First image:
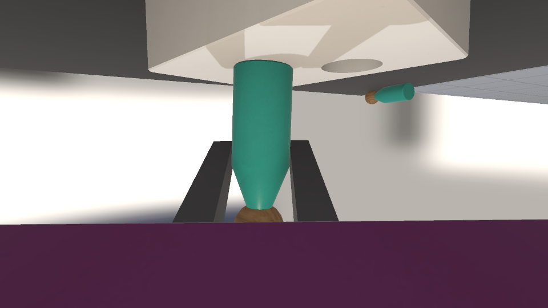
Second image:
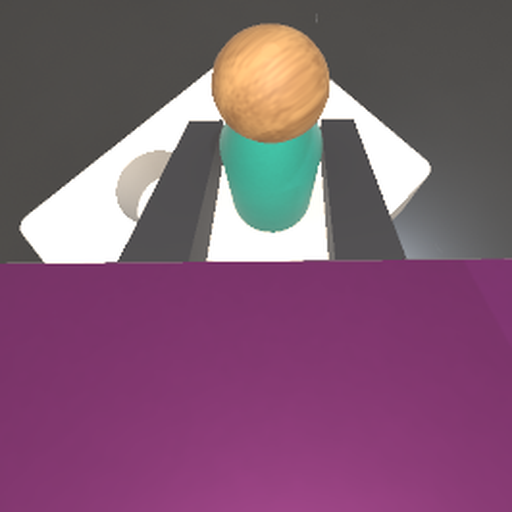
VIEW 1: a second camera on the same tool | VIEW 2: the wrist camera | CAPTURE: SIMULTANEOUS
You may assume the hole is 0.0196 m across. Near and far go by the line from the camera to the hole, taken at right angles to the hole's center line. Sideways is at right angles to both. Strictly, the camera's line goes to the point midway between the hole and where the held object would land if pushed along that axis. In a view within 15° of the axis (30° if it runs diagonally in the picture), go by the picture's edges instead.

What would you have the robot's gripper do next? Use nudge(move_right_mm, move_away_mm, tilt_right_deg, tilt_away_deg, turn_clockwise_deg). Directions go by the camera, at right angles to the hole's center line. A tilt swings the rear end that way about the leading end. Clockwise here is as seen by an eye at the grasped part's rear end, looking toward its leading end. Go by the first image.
nudge(28.5, 6.1, 2, 0, 0)
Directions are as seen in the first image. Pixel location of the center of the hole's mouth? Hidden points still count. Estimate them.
[351, 66]
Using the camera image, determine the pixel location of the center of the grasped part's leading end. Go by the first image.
[263, 67]
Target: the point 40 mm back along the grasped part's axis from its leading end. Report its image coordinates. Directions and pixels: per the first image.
[259, 189]
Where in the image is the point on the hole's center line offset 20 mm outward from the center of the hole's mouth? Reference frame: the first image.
[350, 127]
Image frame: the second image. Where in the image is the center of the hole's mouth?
[155, 186]
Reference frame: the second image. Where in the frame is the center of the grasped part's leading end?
[271, 194]
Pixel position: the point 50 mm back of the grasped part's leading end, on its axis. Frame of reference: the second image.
[271, 94]
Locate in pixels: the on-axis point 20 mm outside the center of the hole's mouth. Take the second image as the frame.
[130, 156]
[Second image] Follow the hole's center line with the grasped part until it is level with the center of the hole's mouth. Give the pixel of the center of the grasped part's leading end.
[271, 195]
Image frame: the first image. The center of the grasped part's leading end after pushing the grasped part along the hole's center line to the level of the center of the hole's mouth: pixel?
[263, 65]
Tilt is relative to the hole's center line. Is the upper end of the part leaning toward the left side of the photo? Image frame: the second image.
No
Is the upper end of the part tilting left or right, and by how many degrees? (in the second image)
Right, 2 degrees
